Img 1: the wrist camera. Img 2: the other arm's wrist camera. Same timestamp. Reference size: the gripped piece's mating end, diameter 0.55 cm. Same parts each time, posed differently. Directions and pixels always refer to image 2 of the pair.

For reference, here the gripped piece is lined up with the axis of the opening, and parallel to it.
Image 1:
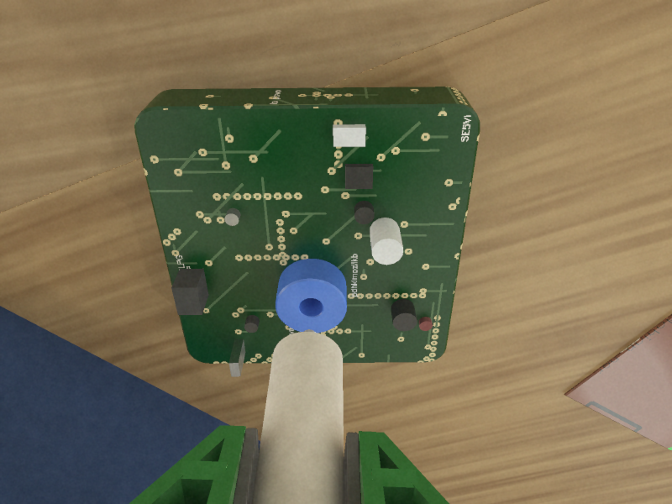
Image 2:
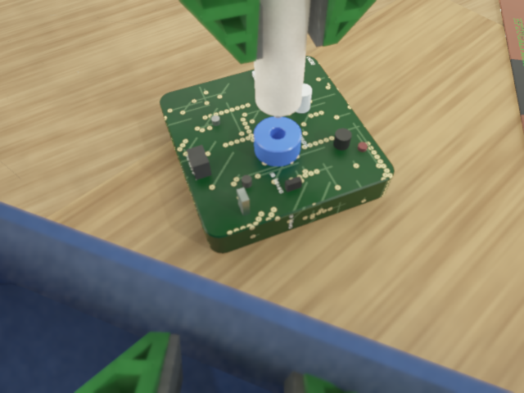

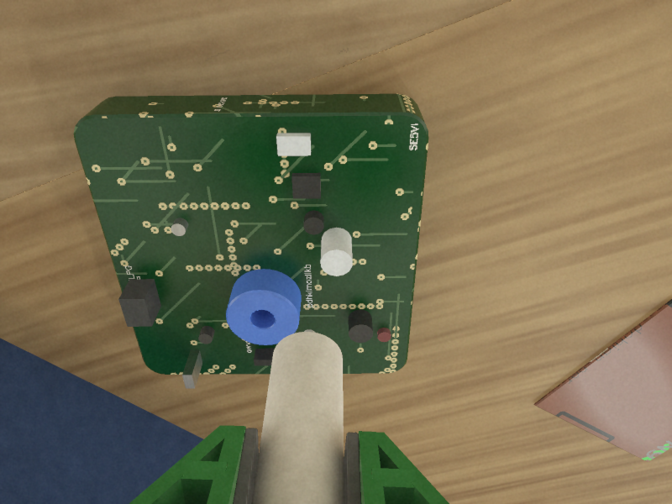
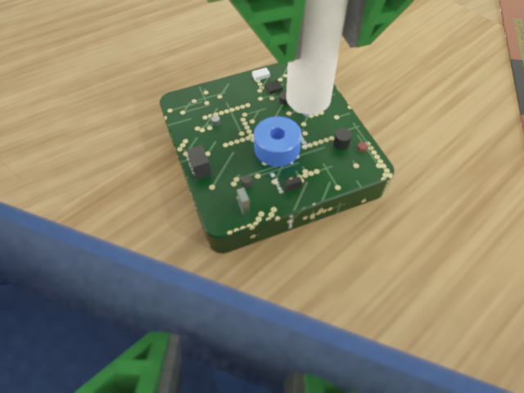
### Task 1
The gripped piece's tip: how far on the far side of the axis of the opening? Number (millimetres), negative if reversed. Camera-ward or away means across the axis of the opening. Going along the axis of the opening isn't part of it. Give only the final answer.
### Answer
5.3
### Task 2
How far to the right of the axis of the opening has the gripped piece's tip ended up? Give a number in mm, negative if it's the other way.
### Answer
9.9
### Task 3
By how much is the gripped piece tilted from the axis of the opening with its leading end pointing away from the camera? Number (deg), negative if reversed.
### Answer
0
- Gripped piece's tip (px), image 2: (306, 113)
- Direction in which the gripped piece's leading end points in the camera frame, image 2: [0.02, 0.55, 0.84]
